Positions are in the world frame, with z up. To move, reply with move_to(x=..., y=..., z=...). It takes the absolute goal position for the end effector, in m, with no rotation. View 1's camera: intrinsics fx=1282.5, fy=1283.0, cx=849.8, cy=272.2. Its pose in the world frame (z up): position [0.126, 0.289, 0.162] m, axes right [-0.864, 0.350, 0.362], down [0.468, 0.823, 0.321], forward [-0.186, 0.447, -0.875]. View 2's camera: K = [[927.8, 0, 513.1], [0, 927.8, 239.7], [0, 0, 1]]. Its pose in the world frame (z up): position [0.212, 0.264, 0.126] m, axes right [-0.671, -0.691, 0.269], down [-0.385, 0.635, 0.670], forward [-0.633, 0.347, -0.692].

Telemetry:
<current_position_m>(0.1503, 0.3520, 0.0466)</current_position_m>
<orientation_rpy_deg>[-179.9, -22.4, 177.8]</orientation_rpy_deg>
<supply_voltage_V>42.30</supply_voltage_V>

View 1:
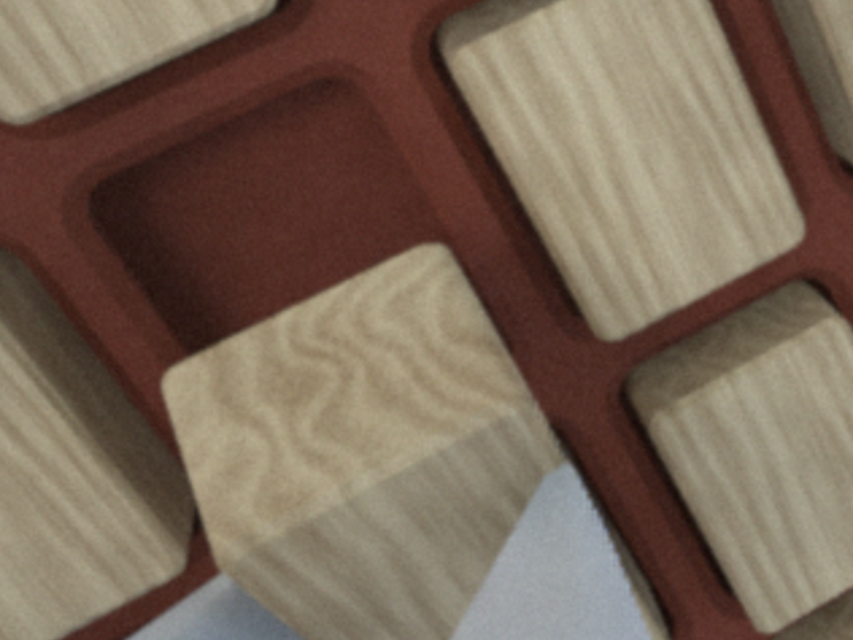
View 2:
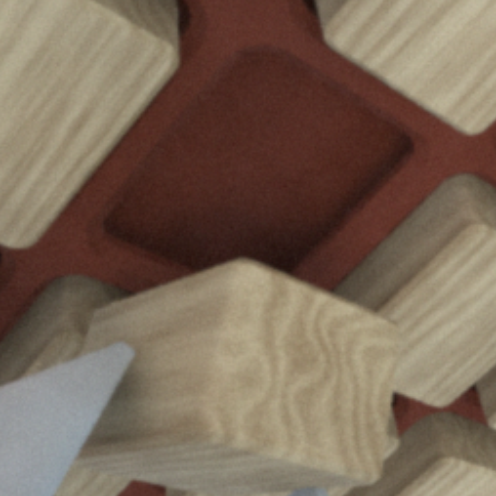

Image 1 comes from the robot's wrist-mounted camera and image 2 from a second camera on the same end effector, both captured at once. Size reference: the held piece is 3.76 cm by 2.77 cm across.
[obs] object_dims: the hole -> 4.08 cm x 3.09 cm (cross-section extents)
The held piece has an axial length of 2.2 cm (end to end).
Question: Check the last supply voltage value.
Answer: 42.30 V

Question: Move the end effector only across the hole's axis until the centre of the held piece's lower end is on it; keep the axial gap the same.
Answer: move_to(x=0.1522, y=0.3436, z=0.0466)
